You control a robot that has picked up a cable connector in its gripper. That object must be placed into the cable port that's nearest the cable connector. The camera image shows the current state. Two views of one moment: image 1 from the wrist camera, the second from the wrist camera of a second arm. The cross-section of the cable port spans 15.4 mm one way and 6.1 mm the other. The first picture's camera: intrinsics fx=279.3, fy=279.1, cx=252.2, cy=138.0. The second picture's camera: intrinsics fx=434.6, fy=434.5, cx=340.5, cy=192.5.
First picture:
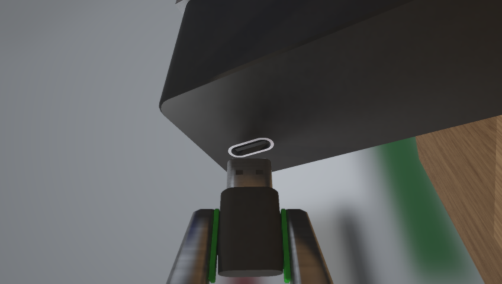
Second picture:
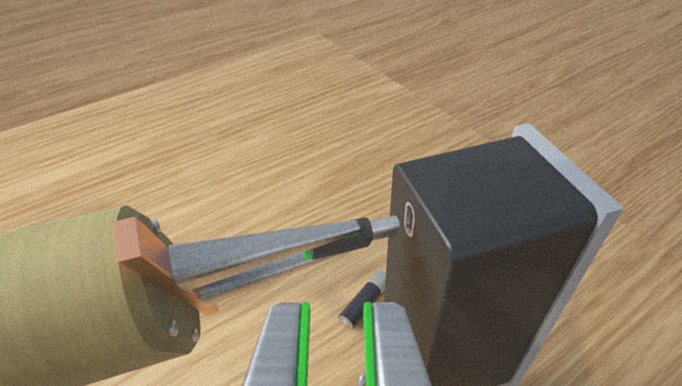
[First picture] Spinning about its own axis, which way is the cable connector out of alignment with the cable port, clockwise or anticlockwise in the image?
It's out clockwise.

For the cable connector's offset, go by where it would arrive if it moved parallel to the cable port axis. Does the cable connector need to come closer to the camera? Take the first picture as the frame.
No.

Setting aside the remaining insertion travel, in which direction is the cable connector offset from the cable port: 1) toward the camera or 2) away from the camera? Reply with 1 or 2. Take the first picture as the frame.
1
